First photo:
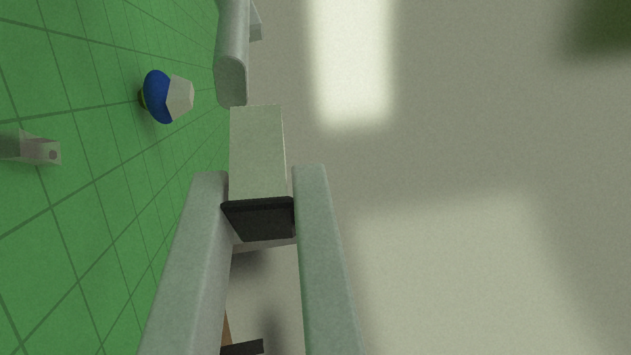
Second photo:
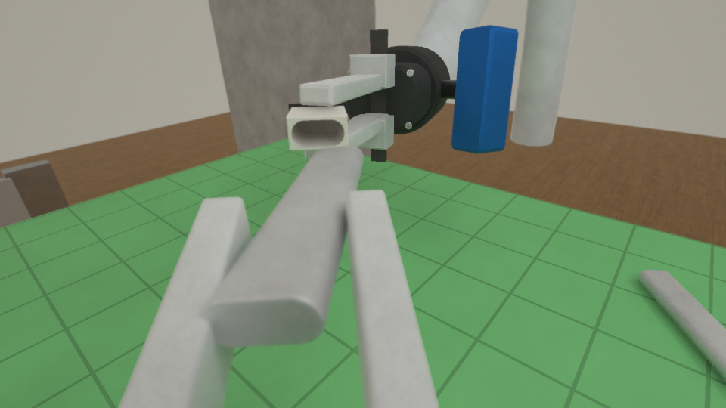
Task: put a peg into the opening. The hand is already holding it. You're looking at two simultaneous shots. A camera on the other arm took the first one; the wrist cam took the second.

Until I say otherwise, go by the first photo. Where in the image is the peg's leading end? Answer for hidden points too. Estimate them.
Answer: (231, 86)

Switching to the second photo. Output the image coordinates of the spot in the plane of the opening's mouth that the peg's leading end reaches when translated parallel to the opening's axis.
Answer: (336, 151)

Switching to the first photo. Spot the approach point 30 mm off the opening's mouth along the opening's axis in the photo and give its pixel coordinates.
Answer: (258, 59)

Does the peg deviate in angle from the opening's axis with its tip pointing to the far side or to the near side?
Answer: near side

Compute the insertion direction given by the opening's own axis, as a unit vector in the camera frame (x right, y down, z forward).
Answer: [0.10, 0.89, -0.44]

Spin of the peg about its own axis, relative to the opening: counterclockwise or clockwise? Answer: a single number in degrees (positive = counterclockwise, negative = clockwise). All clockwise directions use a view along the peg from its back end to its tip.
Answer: 6

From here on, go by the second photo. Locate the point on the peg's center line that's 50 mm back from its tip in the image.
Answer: (313, 211)

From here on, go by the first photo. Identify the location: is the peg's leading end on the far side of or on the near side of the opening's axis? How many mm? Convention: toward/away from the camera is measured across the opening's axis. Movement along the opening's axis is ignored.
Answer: near side, 6.1 mm

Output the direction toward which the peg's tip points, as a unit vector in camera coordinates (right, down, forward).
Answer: [0.11, 0.80, -0.58]

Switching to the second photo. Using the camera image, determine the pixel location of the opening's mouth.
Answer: (318, 133)

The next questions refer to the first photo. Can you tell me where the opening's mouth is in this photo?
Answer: (260, 130)

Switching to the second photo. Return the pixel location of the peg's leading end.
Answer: (337, 158)

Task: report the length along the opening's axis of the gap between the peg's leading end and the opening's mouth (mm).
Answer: 11.6 mm

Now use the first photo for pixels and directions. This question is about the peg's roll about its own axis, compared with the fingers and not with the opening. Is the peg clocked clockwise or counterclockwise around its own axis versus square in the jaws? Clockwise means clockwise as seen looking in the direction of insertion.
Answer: counterclockwise

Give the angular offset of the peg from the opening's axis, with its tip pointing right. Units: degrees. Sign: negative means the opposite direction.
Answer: -1

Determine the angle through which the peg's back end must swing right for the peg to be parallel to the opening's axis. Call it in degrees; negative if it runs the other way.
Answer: -1

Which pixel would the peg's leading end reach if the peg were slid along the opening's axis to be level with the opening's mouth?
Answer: (230, 117)

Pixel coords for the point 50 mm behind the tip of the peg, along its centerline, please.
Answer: (236, 5)

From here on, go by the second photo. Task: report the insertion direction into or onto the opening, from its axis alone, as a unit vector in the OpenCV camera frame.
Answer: [-0.10, -0.38, 0.92]

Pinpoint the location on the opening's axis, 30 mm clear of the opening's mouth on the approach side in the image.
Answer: (317, 152)

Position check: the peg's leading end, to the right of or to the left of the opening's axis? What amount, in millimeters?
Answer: right, 7.5 mm

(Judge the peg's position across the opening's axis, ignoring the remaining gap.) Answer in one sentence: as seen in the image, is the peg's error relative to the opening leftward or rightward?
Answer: Its error is rightward.
